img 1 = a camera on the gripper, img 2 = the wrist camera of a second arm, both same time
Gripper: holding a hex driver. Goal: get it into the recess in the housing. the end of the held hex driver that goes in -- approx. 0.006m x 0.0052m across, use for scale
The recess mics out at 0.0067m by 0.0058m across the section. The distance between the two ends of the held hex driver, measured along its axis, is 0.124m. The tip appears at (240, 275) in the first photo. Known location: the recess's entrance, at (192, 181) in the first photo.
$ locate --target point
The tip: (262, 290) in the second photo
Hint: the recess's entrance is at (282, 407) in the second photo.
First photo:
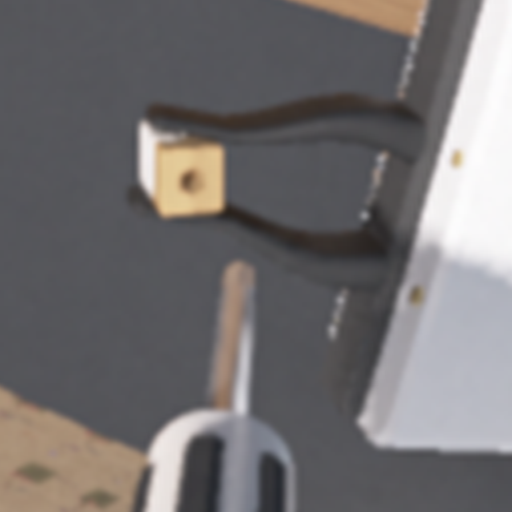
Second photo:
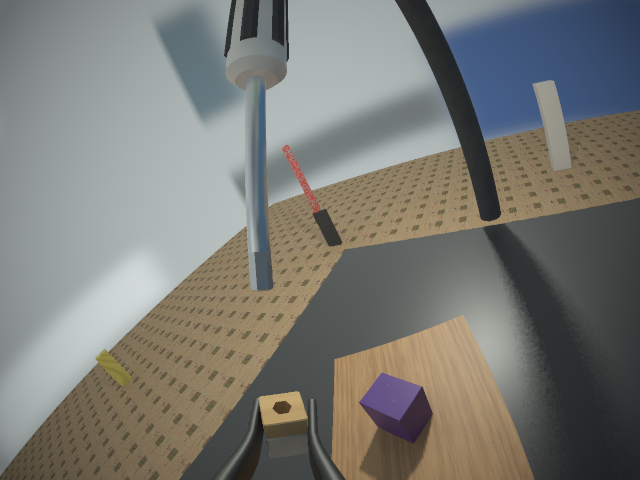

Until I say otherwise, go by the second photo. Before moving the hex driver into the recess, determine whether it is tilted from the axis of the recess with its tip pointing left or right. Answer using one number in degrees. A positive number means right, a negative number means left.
1
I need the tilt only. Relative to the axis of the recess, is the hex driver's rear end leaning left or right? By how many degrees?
1 deg left
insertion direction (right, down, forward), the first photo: [-0.34, -0.22, 0.91]
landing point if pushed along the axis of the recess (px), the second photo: (274, 403)
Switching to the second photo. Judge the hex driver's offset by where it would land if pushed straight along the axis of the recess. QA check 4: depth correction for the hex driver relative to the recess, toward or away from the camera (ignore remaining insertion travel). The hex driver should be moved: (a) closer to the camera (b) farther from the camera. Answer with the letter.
a
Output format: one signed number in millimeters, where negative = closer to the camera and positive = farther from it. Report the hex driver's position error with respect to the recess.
2.0
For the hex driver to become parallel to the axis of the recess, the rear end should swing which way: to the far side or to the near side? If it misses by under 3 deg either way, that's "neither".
near side
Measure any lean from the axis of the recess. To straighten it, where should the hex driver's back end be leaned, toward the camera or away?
It should be leaned toward the camera.
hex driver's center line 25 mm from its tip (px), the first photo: (233, 337)
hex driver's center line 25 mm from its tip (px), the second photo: (256, 194)
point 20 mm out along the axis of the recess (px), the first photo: (216, 215)
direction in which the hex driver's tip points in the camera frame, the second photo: [0.07, 1.00, -0.03]
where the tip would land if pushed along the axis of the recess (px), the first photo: (182, 191)
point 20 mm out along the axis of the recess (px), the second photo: (277, 365)
